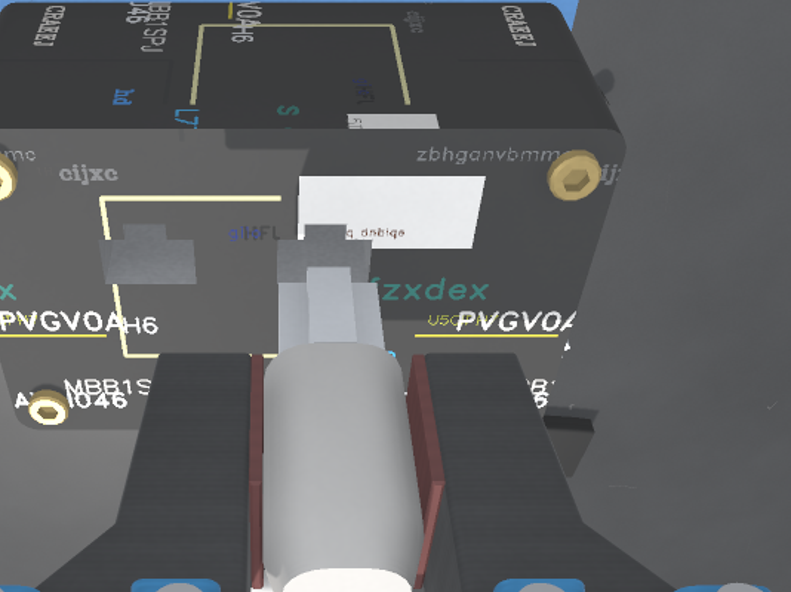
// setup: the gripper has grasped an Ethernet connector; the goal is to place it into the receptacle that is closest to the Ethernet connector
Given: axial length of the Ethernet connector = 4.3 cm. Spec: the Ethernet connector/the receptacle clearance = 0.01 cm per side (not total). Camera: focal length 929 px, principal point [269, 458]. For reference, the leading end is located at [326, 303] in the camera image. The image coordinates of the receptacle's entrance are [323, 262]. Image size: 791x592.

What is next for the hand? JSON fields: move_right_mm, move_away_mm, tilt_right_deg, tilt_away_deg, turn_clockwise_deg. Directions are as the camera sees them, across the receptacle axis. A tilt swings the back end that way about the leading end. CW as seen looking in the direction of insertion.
{"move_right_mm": 0.0, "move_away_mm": 0.0, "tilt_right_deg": 0, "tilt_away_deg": 0, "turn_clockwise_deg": 0}
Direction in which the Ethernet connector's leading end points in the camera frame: [0.00, -0.74, 0.67]
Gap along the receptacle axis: 8.3 mm
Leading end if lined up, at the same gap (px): [326, 303]
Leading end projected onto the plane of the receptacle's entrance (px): [323, 262]
